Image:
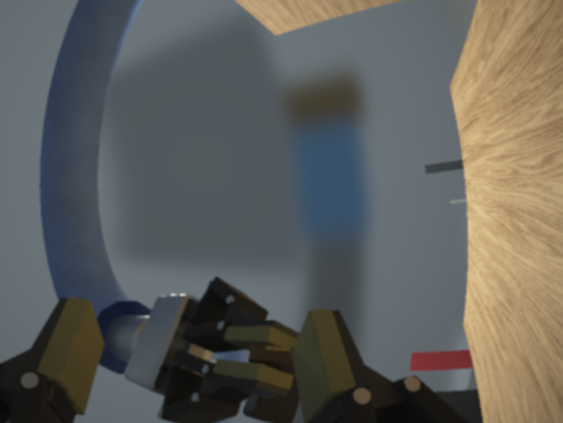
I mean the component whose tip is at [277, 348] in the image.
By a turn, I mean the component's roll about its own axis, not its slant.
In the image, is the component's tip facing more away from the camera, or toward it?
toward

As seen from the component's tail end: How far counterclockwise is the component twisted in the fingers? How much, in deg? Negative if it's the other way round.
-7.0
